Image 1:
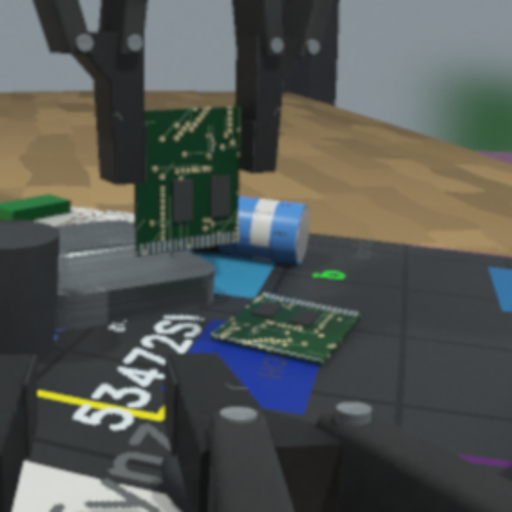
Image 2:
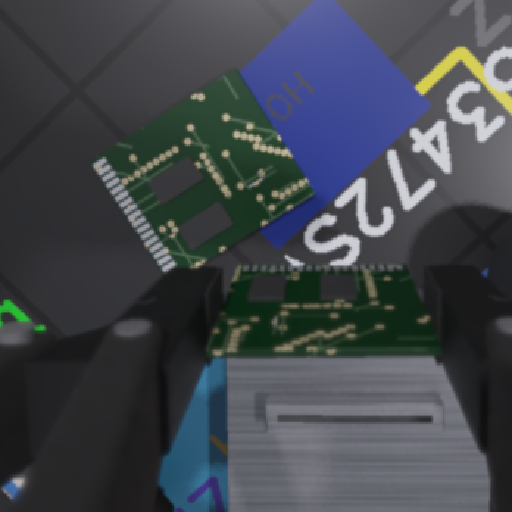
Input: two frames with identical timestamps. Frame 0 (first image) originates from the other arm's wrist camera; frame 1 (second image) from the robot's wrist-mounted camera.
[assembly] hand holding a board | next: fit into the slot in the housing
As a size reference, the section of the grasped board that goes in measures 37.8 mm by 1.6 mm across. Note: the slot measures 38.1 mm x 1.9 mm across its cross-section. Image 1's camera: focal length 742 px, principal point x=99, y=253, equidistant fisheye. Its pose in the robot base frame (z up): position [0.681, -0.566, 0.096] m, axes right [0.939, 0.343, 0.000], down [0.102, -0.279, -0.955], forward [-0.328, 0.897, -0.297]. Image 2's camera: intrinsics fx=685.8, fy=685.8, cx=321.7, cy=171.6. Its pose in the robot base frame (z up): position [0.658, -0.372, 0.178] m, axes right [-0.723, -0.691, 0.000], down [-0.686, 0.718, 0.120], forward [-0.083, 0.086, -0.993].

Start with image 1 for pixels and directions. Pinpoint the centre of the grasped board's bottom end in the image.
x=188, y=249
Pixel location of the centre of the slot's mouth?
x=113, y=245
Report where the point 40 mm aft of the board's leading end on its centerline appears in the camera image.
x=188, y=124
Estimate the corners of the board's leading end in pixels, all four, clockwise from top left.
x=134, y=256, x=235, y=241, x=238, y=242, x=137, y=257
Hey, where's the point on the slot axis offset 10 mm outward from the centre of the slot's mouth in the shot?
x=113, y=219
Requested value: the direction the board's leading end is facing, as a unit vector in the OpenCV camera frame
[0.02, 0.97, 0.26]
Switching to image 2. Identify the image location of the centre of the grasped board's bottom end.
x=322, y=268
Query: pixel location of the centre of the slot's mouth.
x=354, y=419
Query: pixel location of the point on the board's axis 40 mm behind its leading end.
x=323, y=340
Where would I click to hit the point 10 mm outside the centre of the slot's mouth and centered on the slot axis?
x=356, y=439
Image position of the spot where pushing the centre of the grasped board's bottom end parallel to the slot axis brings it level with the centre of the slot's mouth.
x=322, y=258
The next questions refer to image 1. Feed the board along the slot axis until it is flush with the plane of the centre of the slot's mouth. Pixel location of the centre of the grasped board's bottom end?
x=187, y=275
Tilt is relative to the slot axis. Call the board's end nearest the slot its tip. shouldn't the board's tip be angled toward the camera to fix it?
no
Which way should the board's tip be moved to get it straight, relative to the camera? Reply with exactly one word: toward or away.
away
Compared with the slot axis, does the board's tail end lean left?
yes
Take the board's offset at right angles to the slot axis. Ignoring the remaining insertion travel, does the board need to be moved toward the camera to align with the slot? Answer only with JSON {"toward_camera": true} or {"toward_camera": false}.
{"toward_camera": false}
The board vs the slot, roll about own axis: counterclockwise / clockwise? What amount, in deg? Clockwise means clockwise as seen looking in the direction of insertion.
counterclockwise, 1°
